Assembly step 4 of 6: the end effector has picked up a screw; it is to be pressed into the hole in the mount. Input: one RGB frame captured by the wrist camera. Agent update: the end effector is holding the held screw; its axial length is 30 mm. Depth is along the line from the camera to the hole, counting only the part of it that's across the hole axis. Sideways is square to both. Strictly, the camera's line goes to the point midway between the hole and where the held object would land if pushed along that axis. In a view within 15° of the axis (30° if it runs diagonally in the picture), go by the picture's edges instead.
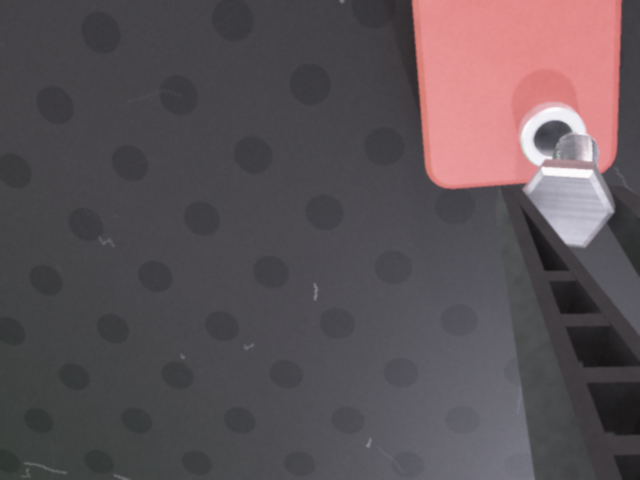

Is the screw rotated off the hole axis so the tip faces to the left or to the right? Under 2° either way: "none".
Right

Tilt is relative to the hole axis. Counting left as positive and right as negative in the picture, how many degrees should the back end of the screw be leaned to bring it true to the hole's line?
-12°

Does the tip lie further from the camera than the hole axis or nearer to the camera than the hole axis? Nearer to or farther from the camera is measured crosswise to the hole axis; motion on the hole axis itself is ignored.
Nearer

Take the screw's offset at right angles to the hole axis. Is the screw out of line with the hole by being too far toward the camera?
Yes

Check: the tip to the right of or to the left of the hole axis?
Right

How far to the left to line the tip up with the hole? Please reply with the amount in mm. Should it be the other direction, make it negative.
2.6
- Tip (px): (576, 151)
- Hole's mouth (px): (554, 139)
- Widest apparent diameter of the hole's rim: 41 px
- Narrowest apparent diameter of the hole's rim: 37 px
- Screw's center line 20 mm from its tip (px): (568, 187)
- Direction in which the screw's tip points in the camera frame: [0.37, -0.40, 0.84]
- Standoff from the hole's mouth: 25.7 mm
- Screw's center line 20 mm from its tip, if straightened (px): (599, 188)
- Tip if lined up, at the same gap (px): (575, 178)
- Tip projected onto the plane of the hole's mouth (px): (554, 116)
